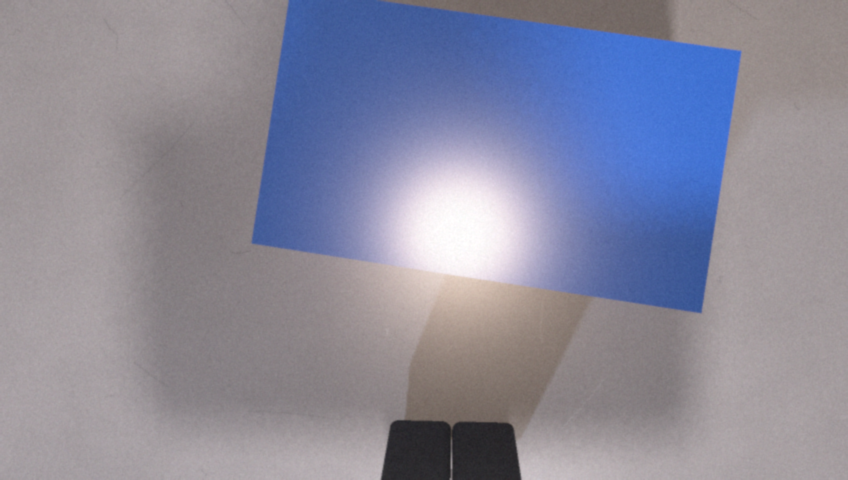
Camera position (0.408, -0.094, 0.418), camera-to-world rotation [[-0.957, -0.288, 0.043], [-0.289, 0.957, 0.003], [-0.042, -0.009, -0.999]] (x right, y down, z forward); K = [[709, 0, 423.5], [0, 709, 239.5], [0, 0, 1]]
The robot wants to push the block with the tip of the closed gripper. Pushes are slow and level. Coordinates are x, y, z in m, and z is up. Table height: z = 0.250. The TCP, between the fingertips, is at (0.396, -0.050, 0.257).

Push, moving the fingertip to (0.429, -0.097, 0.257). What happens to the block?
It slides, and turns clockwise by about 20° (seen from above).

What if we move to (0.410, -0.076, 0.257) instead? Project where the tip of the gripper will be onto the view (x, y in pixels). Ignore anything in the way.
(424, 316)
